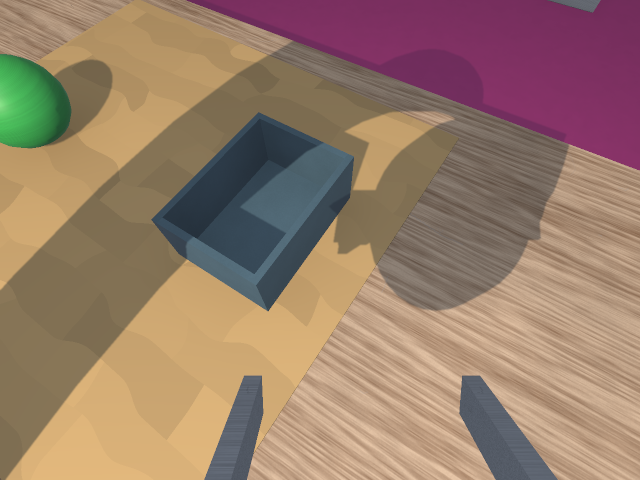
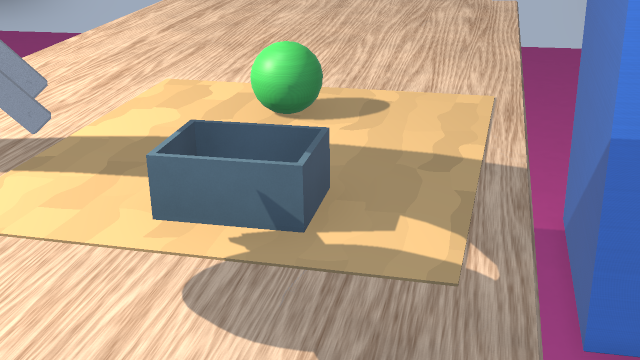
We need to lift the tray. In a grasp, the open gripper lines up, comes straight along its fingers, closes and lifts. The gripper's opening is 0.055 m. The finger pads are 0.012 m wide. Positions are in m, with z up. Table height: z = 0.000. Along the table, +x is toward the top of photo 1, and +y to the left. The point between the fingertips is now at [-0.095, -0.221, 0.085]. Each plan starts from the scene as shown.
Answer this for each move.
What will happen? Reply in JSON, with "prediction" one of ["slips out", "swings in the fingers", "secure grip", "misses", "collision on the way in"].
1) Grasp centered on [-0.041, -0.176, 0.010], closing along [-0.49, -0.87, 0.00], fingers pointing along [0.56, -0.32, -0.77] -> {"prediction": "collision on the way in"}
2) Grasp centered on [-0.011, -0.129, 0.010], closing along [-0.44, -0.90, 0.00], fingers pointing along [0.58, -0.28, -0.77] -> {"prediction": "collision on the way in"}
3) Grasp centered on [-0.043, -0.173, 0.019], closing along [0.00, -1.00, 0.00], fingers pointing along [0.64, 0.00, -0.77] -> {"prediction": "slips out"}
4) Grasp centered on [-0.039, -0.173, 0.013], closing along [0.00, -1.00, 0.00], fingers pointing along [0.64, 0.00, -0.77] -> {"prediction": "slips out"}
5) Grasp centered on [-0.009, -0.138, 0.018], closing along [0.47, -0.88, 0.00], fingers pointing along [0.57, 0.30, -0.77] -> {"prediction": "secure grip"}
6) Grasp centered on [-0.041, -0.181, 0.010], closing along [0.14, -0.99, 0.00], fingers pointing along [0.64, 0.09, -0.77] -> {"prediction": "slips out"}
